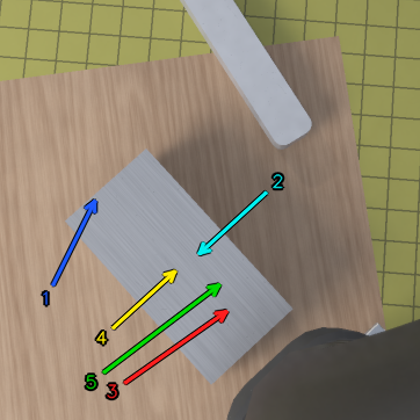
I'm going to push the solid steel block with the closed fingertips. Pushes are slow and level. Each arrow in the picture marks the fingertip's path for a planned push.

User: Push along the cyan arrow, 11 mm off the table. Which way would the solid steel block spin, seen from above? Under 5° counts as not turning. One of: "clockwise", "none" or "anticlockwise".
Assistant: none
